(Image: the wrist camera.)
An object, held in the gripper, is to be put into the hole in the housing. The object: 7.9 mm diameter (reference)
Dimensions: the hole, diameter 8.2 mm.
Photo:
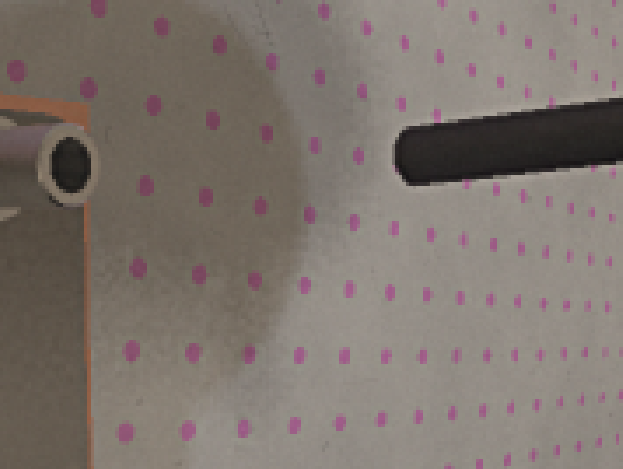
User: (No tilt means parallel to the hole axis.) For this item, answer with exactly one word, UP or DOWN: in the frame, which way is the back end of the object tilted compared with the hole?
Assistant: UP

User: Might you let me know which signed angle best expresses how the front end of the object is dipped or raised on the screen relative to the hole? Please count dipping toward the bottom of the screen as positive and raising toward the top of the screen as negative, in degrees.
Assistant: +4°

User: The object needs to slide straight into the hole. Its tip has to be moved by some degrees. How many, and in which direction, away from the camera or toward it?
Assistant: 3 degrees, away from the camera.

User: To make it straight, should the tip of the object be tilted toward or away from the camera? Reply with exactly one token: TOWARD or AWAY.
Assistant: AWAY

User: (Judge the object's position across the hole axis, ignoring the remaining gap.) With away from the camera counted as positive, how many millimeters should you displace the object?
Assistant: -17.2 mm

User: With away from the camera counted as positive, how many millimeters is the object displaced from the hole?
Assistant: 17.2 mm
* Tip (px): x=403, y=157
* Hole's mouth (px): x=71, y=165
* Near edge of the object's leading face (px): x=393, y=158
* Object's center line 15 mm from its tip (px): x=508, y=144
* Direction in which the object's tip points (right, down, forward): [-0.85, 0.13, 0.51]

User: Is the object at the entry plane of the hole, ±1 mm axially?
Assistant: No
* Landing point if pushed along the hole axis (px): x=151, y=167
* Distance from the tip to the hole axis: 17.2 mm
